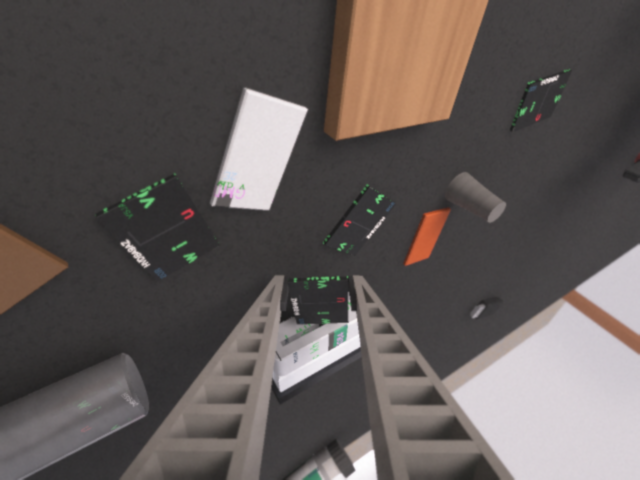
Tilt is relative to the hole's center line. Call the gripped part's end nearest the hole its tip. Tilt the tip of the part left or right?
Left

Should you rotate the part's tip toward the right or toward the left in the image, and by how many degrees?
Toward the left, 4.1°

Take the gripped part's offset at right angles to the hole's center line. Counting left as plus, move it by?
8.3 mm

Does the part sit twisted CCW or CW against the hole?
It sits twisted 31.5° CW.

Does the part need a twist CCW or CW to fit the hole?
It needs a 31.5° twist CCW.

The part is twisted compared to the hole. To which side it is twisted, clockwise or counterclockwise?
Clockwise

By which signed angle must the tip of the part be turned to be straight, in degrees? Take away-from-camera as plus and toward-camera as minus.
-2.1°

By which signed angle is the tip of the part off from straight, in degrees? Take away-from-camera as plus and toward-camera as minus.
+2.1°

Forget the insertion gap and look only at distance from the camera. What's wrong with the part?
Too far from the camera.

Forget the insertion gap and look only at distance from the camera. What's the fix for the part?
Move it toward the camera.

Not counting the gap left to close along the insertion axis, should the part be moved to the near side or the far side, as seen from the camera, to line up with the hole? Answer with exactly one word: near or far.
near
